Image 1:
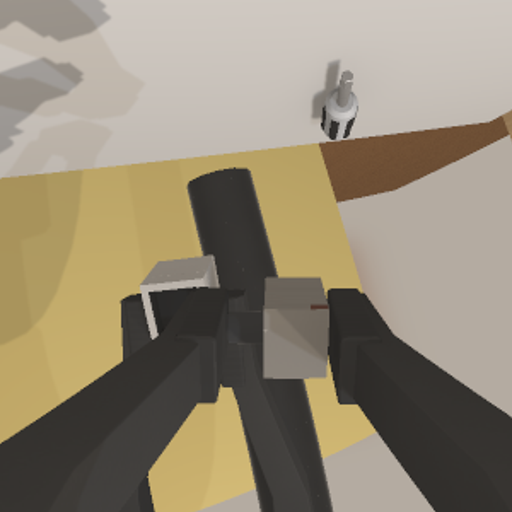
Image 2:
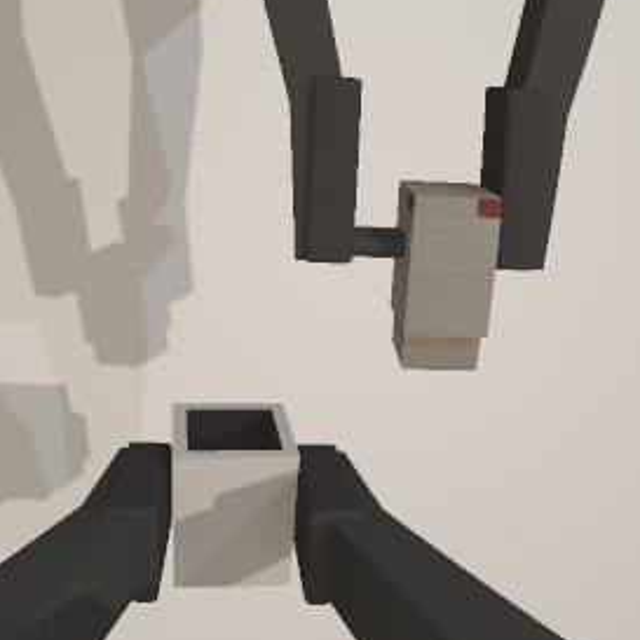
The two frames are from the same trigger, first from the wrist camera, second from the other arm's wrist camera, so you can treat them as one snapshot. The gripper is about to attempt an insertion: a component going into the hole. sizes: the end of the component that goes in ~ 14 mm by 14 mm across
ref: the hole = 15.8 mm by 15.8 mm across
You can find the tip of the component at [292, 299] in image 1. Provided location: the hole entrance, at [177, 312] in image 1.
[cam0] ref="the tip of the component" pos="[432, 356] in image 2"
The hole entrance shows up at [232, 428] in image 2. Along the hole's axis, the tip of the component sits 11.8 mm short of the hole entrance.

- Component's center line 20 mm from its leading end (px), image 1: [294, 325]
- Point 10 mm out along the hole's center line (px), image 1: [171, 324]
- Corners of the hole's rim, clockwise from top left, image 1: [149, 292], [196, 287], [205, 332], [159, 336]
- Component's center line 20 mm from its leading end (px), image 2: [442, 253]
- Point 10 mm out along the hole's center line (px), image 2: [233, 378]
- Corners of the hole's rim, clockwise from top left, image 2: [187, 409], [270, 409], [281, 448], [188, 450]
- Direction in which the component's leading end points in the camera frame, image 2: [-0.03, 0.98, 0.18]
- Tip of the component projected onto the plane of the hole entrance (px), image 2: [425, 412]
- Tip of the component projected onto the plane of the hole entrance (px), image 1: [290, 286]
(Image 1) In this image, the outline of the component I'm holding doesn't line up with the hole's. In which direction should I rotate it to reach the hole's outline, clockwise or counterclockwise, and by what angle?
Counterclockwise, 9°.
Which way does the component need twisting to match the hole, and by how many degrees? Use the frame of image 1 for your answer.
Counterclockwise, 9°
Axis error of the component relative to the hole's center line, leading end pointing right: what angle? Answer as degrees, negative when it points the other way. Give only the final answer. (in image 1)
0
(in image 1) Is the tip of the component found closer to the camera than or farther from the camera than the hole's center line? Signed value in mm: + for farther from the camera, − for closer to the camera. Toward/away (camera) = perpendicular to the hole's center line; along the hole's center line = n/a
-17
